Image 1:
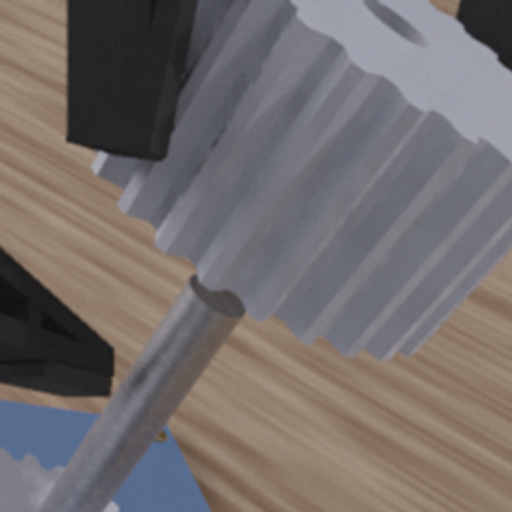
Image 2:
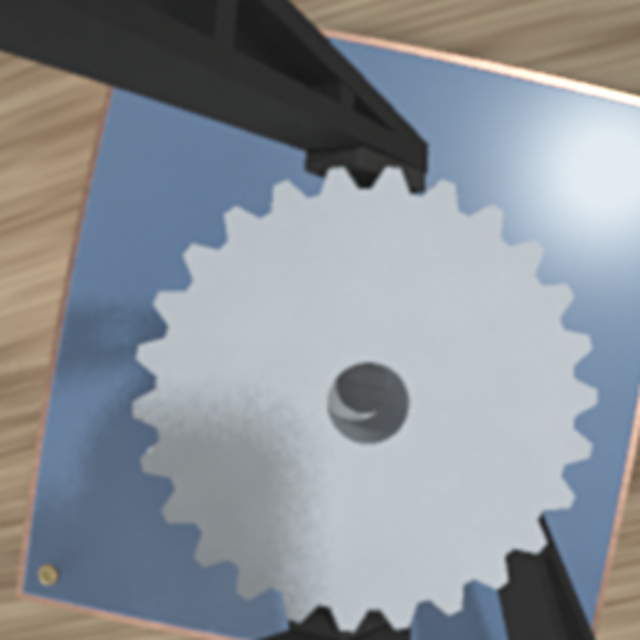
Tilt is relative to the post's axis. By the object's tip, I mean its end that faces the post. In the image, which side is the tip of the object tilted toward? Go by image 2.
Left

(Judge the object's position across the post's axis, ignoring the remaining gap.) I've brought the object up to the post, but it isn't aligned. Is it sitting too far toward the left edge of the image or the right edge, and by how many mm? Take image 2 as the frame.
The left edge, 1 mm

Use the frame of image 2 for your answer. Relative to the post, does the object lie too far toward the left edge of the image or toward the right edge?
It lies too far toward the left edge.

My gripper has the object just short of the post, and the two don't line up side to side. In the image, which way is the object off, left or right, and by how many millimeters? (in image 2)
Left, 1 mm

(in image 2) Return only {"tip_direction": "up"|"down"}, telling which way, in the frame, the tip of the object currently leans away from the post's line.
{"tip_direction": "up"}

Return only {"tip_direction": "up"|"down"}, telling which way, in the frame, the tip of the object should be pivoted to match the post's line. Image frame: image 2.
{"tip_direction": "down"}
